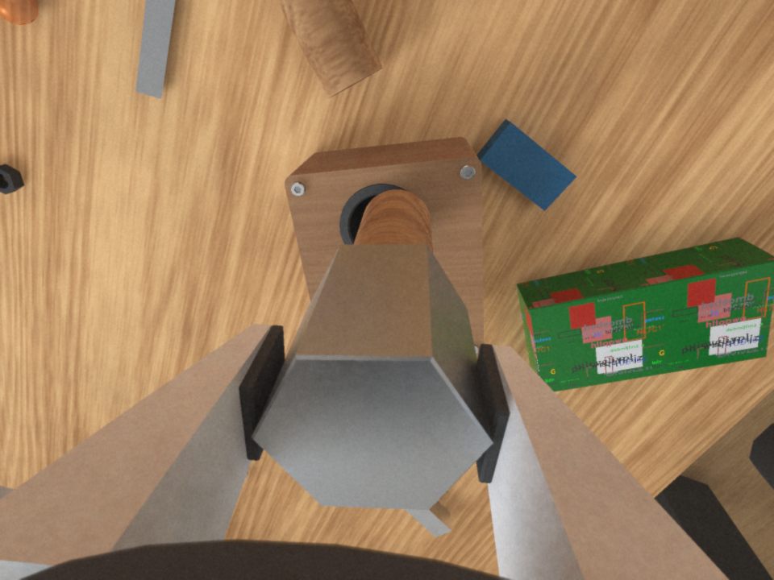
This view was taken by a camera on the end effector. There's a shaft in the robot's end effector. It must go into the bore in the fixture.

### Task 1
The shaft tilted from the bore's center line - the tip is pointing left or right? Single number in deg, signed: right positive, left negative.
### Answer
0
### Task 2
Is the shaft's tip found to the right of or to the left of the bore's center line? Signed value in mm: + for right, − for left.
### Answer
+5.1
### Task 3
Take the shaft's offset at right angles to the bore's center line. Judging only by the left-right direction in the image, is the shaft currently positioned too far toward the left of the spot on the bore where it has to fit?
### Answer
No
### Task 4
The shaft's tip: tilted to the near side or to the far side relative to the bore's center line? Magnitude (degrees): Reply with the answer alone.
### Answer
near side, 1 deg
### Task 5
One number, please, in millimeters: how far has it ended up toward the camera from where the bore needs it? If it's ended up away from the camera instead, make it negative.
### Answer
+5.9 mm
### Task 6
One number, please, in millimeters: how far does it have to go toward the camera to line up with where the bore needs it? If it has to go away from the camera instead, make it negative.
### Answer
-5.9 mm
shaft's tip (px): [396, 222]
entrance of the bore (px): [383, 228]
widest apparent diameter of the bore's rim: 67 px
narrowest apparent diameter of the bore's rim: 63 px
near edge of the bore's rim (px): [387, 195]
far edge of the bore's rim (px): [378, 258]
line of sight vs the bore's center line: 20 deg
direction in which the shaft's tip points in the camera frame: [0.07, -0.47, 0.88]
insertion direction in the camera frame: [0.06, -0.46, 0.89]
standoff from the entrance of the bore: 7.7 mm
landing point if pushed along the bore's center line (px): [397, 216]
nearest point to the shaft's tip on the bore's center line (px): [381, 234]
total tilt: 1 deg
